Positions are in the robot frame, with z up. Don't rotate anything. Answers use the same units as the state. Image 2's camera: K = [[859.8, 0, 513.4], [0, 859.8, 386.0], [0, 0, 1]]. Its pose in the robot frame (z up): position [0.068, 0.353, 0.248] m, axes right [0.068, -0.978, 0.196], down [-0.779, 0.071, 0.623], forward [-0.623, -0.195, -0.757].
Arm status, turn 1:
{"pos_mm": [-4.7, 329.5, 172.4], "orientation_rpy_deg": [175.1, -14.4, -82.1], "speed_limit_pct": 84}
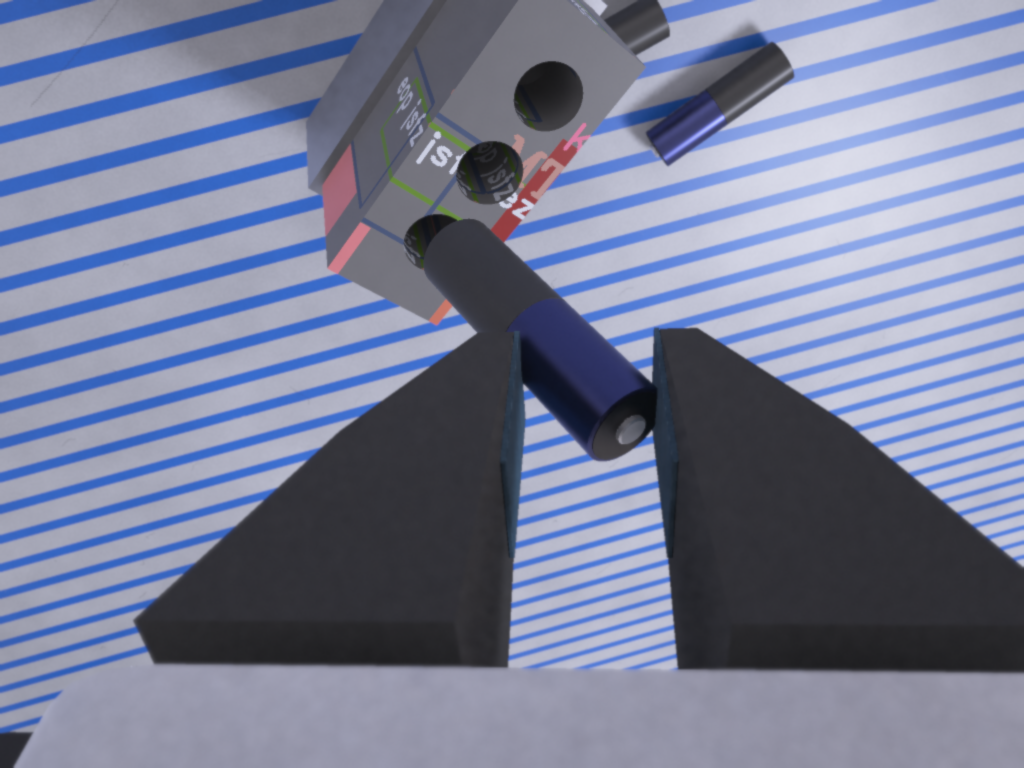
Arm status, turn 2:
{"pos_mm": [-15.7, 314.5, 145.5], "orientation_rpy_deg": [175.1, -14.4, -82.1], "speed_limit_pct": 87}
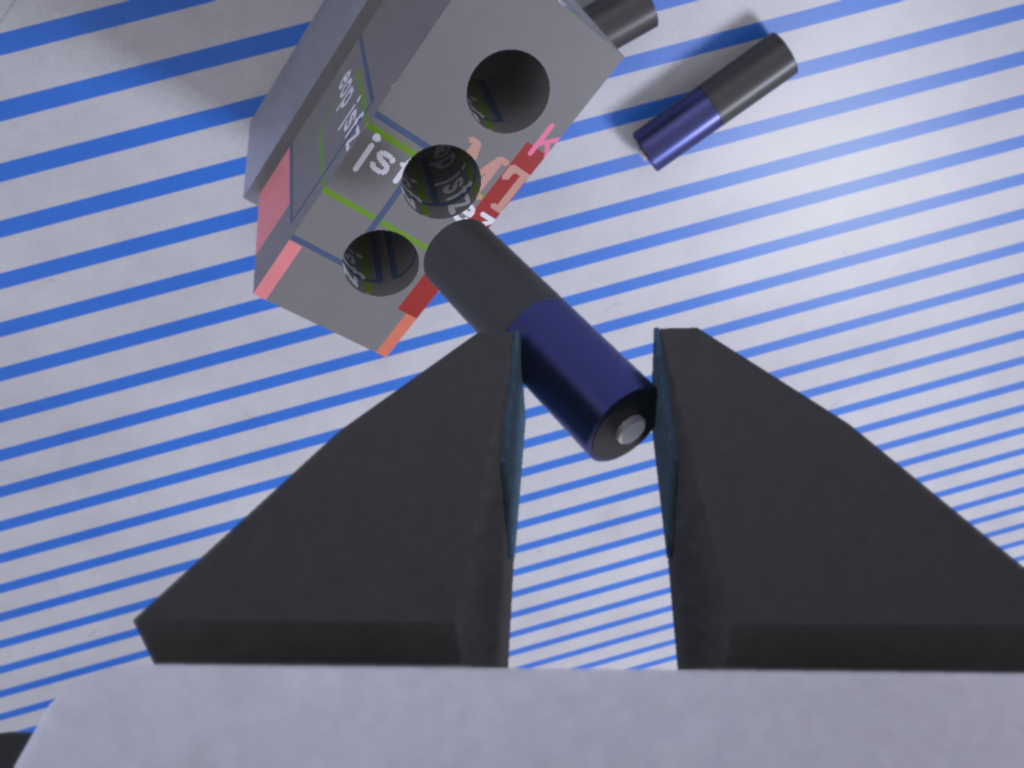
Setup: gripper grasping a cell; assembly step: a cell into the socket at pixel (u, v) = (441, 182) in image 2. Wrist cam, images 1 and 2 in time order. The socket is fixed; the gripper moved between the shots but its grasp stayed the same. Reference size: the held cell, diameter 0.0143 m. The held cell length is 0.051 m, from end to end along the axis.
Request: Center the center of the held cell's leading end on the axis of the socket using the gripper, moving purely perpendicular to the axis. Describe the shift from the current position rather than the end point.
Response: [4.0, 0.2, 0.0]
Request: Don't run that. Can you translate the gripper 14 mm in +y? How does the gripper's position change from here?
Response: [0.0, 14.0, 0.0]
